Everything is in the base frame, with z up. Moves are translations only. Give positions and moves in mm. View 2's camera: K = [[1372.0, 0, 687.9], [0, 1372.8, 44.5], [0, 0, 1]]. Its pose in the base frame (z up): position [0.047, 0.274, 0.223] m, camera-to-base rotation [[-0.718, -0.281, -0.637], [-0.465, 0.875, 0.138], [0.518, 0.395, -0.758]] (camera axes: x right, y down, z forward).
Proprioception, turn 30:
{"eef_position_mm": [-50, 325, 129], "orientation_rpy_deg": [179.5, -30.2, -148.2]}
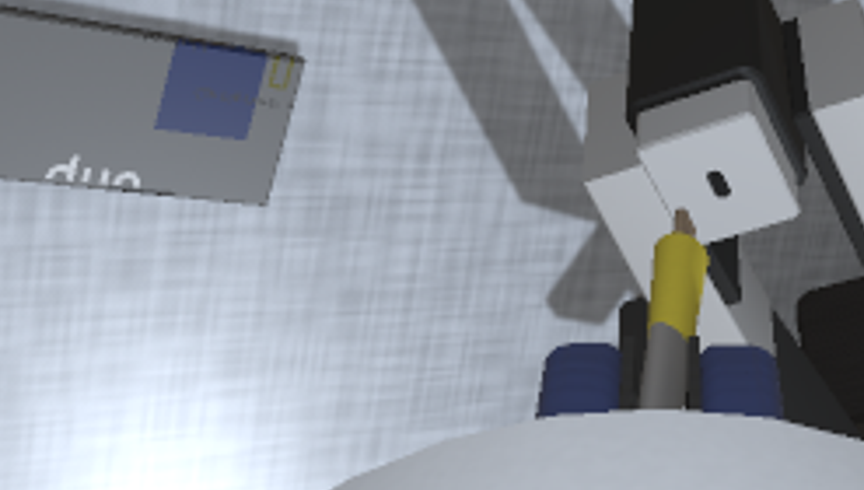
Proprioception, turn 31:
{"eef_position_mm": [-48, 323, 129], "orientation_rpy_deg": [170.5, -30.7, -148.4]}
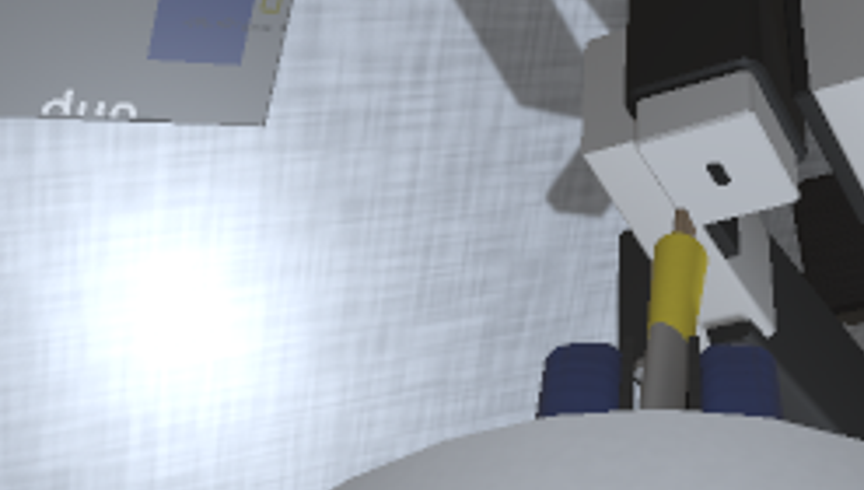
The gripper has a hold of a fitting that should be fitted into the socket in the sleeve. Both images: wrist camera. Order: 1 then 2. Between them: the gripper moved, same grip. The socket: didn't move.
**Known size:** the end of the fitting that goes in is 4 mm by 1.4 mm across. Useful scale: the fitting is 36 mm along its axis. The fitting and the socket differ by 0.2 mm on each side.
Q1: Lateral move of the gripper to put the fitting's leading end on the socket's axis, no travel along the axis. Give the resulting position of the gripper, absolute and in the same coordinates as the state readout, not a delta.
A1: [-52, 323, 130]

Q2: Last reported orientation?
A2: [170.5, -30.7, -148.4]

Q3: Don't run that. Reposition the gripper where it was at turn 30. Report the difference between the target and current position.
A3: [-2, 2, 0]
